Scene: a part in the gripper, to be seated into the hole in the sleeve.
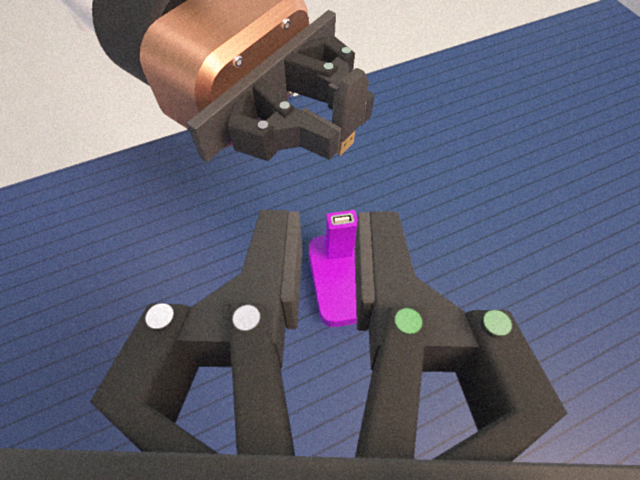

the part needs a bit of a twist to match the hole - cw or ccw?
cw
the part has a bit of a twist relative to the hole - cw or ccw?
ccw
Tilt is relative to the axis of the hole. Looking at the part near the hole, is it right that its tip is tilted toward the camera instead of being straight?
Yes
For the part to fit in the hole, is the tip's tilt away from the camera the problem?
No
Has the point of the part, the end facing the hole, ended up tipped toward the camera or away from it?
Toward the camera
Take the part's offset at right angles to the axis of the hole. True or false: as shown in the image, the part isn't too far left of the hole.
False
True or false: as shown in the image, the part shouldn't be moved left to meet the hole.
True
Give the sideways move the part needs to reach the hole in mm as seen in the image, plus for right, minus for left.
+4.0 mm
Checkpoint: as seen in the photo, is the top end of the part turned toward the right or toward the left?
right
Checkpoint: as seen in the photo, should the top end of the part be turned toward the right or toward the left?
left
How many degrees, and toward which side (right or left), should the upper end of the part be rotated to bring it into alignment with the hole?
2° to the left
